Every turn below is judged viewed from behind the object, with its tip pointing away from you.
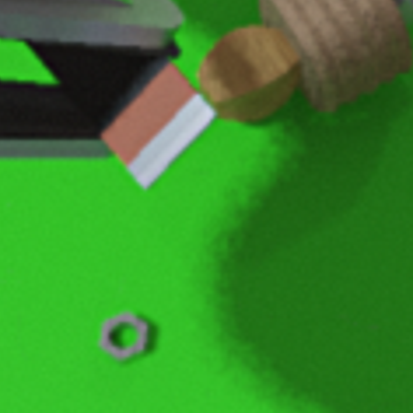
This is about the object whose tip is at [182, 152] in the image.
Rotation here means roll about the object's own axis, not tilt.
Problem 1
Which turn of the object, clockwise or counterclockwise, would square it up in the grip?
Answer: clockwise
